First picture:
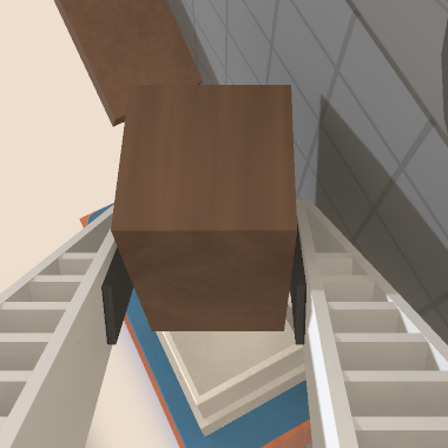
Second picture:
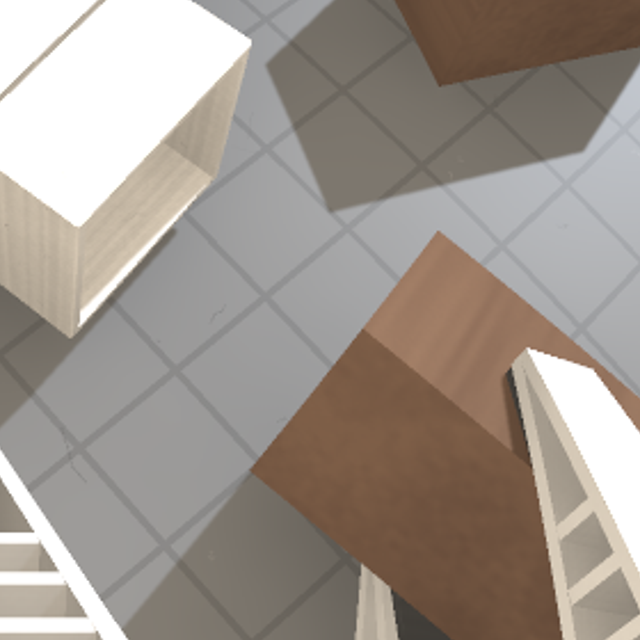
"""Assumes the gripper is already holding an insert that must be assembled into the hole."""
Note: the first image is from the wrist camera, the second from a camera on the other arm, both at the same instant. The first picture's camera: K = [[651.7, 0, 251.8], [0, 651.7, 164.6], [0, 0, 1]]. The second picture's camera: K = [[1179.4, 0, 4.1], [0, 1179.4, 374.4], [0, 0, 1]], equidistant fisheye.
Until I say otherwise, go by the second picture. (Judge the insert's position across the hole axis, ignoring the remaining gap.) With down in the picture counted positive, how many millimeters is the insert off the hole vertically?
1 mm
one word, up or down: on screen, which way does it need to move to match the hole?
up
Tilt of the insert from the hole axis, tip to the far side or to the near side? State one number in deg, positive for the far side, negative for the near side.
-1.7
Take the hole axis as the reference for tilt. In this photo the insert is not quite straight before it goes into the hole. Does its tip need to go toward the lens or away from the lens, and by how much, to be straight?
Away from the lens, 1.7°
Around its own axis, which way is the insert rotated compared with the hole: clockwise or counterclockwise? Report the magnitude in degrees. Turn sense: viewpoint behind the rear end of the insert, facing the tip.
Clockwise, 28.0°
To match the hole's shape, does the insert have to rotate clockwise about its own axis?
No
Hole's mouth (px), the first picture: (227, 312)
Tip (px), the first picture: (219, 269)
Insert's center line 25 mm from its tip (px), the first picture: (214, 222)
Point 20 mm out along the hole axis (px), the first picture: (222, 287)
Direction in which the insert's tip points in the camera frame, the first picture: [0.00, 0.54, 0.84]
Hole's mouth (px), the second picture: (158, 198)
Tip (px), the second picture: (346, 348)
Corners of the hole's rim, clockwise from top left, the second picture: (244, 56), (213, 178), (79, 327), (86, 224)
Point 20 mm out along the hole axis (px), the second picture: (269, 280)
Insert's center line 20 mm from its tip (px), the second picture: (456, 439)
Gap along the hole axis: 34 mm
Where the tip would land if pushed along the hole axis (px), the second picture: (153, 203)
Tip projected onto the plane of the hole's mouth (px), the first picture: (229, 316)
